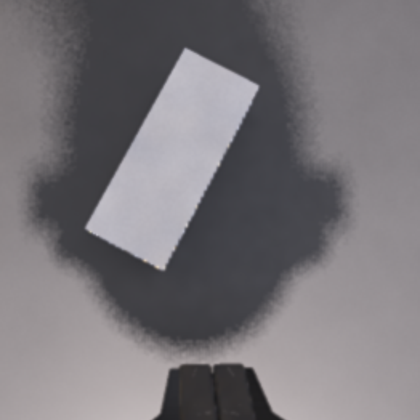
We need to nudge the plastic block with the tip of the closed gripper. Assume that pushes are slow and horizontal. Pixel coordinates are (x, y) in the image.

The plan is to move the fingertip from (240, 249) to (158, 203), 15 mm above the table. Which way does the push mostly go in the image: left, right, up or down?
left

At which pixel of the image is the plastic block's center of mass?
(173, 164)

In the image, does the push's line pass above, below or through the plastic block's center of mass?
Below it

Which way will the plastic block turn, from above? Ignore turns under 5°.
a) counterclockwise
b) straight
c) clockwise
c
